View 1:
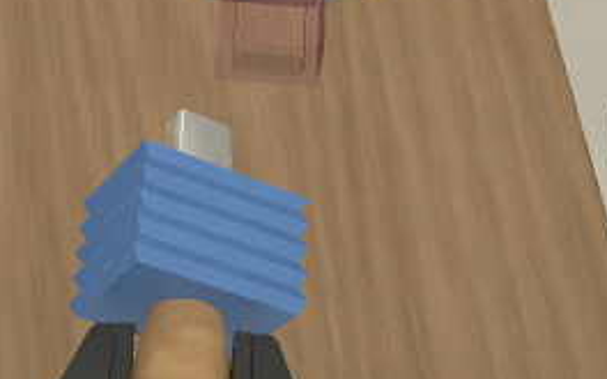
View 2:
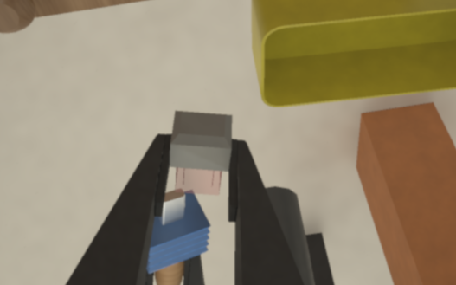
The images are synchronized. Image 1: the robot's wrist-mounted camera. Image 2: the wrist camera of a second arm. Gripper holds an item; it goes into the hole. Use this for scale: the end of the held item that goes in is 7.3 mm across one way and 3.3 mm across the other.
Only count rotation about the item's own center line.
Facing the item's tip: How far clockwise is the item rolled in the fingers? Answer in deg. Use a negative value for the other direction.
-27
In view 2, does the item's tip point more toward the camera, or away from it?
toward
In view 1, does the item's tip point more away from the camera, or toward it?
away
